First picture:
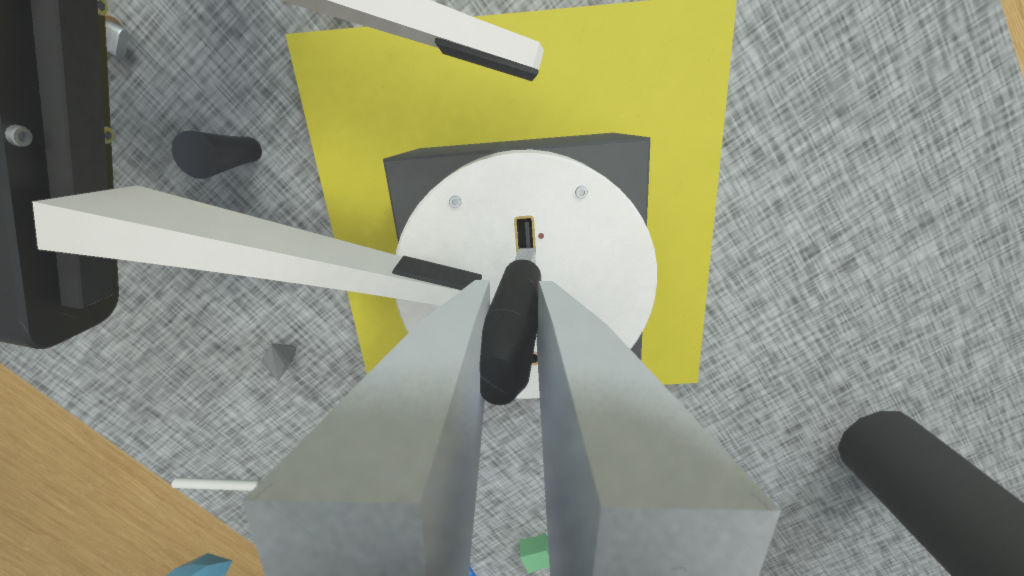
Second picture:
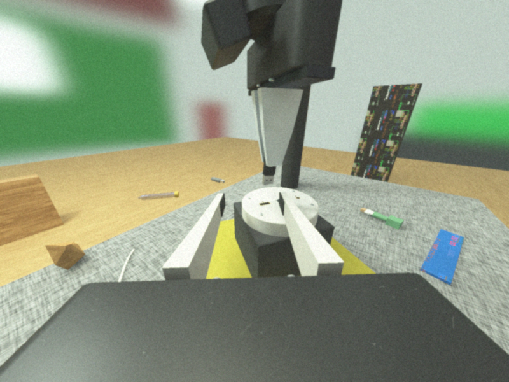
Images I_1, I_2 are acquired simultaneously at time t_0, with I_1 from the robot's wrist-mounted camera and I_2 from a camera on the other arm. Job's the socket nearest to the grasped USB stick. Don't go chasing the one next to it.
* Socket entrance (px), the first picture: x=525, y=236
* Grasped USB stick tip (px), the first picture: x=528, y=268
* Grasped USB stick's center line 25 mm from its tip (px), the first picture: x=517, y=308
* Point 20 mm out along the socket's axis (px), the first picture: x=526, y=254
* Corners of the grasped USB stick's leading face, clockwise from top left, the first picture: x=518, y=248, x=535, y=247, x=537, y=288, x=521, y=288
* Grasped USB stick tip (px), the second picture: x=267, y=183
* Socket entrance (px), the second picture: x=264, y=203
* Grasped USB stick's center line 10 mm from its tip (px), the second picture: x=268, y=175
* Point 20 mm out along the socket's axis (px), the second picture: x=265, y=188
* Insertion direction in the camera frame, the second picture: [-0.02, 0.91, 0.41]
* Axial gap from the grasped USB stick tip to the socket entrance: 25.3 mm
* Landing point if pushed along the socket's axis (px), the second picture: x=266, y=203
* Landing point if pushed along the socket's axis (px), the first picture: x=526, y=243

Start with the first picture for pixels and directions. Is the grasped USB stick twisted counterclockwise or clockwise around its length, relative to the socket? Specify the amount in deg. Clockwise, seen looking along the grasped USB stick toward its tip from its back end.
0°

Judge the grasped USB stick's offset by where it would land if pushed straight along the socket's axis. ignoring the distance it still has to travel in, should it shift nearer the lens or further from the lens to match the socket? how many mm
nearer the lens, 2.4 mm

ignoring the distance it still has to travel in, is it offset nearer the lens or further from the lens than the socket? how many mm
further from the lens, 2.4 mm

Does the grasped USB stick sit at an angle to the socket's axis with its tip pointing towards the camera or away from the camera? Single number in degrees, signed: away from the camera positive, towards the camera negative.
-1

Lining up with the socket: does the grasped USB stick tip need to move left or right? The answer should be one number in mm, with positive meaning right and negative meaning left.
-0.2

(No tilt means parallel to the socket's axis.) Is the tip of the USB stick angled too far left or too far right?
Too far right

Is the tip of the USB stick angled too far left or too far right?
Too far right

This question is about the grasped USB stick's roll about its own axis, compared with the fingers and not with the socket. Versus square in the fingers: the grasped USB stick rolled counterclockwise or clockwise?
Counterclockwise
